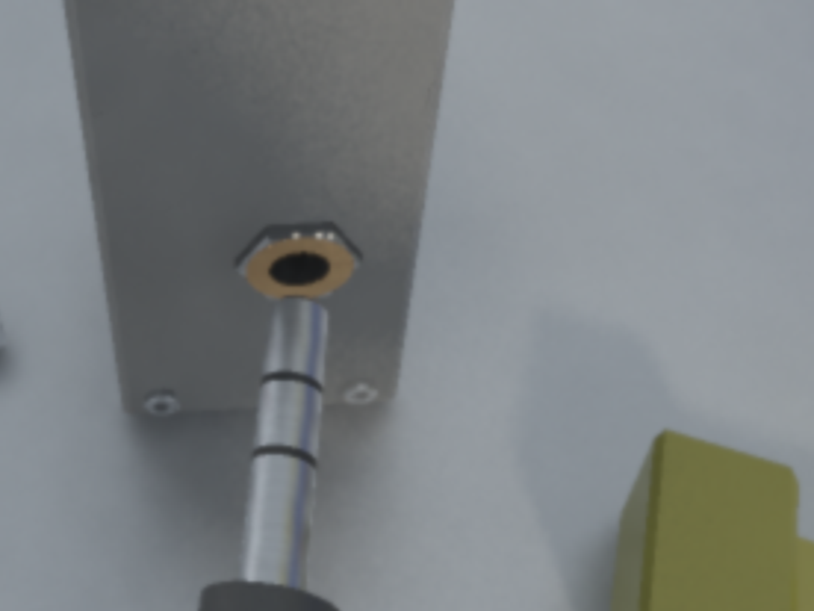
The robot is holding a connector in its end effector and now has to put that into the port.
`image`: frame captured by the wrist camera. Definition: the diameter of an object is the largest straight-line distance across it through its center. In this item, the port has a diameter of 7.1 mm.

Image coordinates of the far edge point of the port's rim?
(301, 286)

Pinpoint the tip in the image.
(299, 304)

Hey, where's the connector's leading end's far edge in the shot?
(300, 314)

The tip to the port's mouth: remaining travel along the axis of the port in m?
0.0068 m

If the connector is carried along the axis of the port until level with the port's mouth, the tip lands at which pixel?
(292, 250)

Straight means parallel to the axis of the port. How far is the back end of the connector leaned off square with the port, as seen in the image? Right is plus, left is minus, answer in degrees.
-12°

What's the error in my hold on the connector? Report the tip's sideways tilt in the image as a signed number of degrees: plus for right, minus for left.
12°

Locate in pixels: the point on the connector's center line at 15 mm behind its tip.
(286, 443)

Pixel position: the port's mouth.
(299, 269)

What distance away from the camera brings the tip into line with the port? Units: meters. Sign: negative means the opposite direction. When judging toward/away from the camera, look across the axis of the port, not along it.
0.0038

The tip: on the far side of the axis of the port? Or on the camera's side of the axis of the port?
Camera's side
